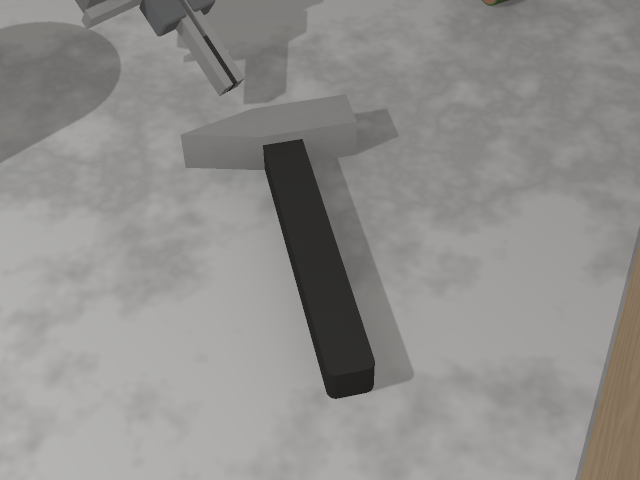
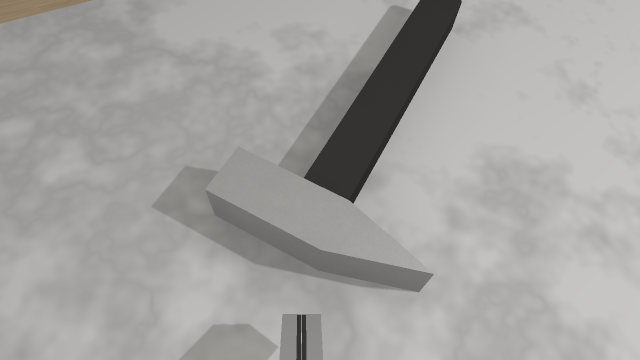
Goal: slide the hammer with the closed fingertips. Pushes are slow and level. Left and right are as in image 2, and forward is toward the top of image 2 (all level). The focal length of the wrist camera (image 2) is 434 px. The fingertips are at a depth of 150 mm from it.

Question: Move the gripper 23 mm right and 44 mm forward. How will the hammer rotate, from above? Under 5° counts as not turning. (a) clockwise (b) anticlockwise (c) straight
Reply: b

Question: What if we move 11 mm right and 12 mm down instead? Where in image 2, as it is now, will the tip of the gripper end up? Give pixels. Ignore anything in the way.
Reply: [331, 335]

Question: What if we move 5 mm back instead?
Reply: [300, 342]
